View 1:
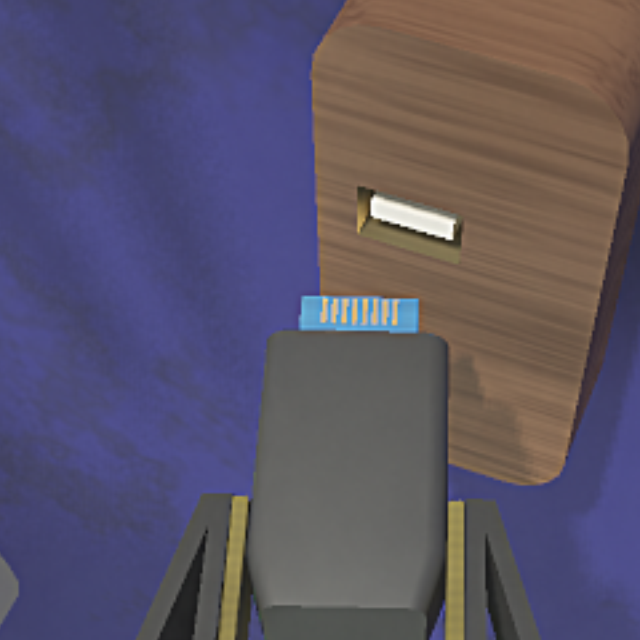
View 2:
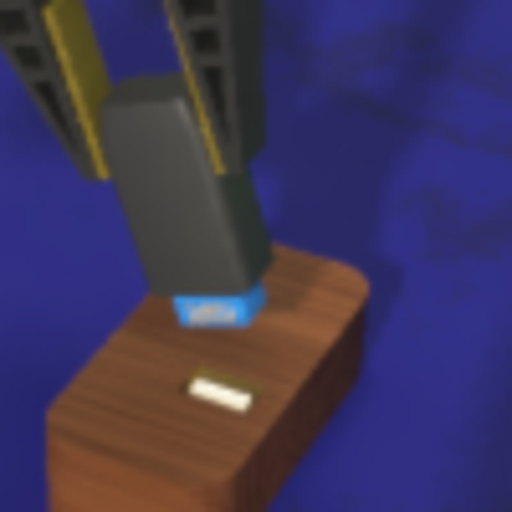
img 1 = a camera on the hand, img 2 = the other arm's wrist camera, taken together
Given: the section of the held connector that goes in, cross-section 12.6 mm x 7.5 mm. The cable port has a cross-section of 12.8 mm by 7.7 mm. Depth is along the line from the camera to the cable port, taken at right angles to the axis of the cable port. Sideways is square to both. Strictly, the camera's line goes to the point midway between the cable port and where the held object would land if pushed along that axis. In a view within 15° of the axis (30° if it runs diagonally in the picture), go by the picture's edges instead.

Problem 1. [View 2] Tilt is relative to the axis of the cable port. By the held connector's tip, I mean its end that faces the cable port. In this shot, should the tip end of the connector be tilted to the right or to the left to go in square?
It should be tilted to the left.

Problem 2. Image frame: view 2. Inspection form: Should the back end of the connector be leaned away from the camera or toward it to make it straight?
The back end should be leaned 7.2° toward the camera.

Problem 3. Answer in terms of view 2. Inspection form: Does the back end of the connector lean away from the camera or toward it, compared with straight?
The back end leans 7.2° away from the camera.
